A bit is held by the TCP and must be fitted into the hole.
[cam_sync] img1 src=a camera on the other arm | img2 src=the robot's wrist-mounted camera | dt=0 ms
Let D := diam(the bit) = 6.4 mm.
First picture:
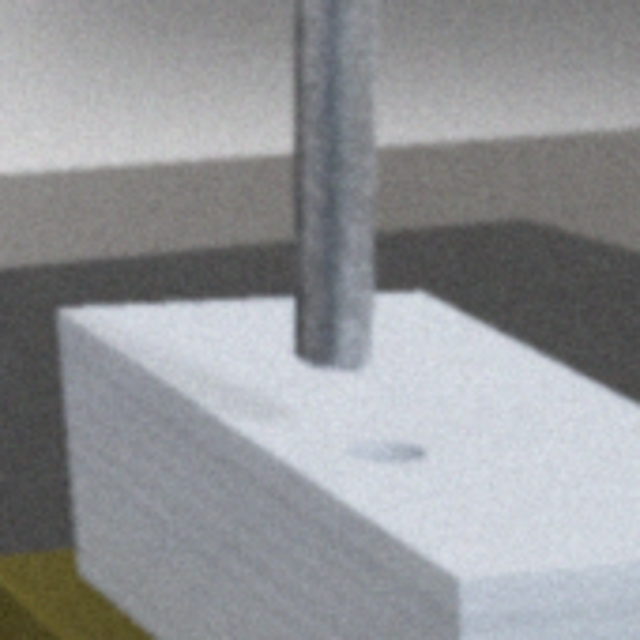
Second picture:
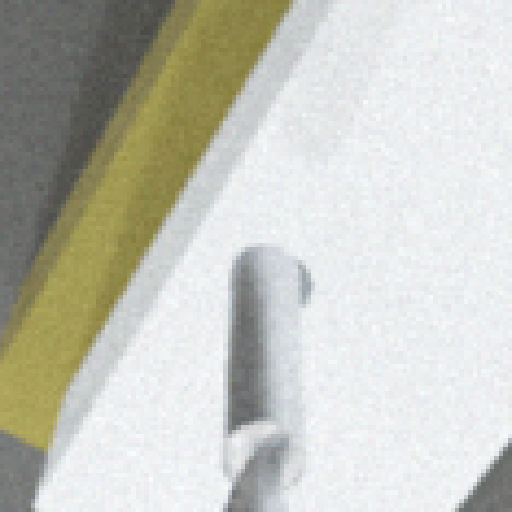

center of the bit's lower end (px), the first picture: [332, 363]
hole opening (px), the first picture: [386, 451]
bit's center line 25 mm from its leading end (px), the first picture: [335, 35]
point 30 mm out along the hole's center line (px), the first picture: [376, 63]
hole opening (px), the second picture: [278, 286]
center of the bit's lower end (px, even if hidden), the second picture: [263, 272]
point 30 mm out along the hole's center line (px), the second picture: [271, 440]
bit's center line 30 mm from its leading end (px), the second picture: [263, 446]
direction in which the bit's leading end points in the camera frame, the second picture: [-0.03, -0.59, 0.81]
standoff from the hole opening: 6.6 mm
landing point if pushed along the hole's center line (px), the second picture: [265, 244]
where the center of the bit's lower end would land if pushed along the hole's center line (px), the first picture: [335, 445]
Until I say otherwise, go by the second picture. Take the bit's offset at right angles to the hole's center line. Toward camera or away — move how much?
4.1 mm away from the camera.
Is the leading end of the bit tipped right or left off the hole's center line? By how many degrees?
left, 2°
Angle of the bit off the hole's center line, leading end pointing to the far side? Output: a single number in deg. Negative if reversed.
-2
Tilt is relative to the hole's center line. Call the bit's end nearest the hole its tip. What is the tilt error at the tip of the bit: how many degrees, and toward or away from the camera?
2° toward the camera
